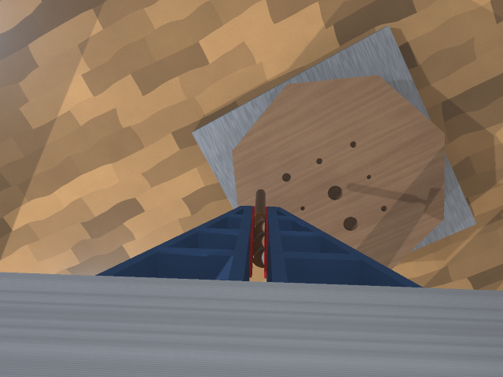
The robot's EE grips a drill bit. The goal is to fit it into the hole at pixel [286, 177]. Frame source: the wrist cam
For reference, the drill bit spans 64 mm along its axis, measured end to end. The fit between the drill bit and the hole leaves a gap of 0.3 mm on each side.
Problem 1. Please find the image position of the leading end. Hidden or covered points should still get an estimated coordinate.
[260, 193]
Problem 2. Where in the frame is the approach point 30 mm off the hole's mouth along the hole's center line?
[286, 189]
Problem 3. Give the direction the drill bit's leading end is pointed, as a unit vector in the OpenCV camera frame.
[0.03, -0.31, 0.95]
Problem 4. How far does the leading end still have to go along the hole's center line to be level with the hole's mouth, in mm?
Unclear from nearly end-on: probably 31 to 53 mm. A look from the side would help.
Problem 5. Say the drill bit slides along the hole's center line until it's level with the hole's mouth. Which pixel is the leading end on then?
[265, 176]
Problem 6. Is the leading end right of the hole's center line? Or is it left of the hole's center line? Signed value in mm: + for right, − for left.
-12.3
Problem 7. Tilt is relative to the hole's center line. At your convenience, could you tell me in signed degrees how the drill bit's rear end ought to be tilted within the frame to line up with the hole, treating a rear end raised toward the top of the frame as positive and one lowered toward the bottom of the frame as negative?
+6°
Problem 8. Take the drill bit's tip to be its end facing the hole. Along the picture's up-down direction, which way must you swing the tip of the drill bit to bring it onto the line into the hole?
Downward
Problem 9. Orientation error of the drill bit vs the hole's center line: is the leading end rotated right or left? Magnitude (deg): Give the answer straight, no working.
Left, 3 degrees
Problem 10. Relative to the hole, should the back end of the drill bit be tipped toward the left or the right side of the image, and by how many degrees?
Toward the left side, 3 degrees
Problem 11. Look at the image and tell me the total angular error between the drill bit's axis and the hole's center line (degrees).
7 degrees
